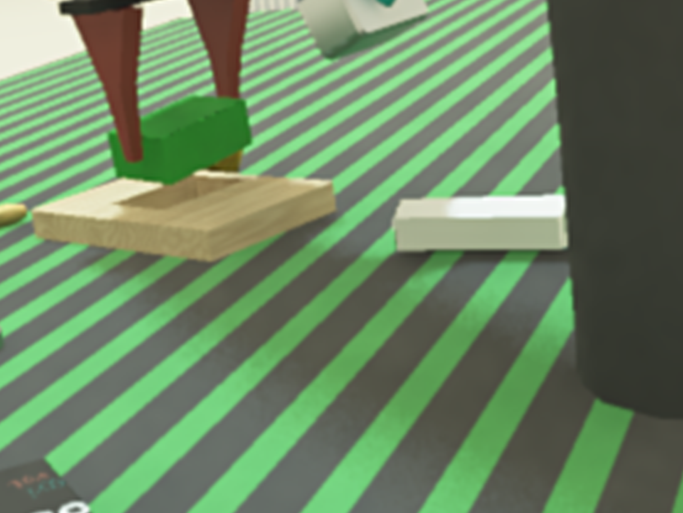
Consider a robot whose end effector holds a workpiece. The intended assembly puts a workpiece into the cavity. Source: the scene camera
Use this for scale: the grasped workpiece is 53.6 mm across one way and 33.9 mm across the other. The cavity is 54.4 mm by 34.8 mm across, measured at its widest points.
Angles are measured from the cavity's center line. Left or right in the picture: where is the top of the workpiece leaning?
Left
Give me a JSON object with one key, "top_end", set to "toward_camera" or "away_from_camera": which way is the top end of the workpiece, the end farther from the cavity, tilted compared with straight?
{"top_end": "toward_camera"}
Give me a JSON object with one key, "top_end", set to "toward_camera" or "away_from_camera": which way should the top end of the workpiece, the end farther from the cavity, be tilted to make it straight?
{"top_end": "away_from_camera"}
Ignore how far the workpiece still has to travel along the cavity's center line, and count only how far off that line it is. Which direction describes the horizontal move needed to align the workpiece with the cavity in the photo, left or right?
Left
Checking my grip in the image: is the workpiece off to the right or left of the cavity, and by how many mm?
Right, 4.4 mm
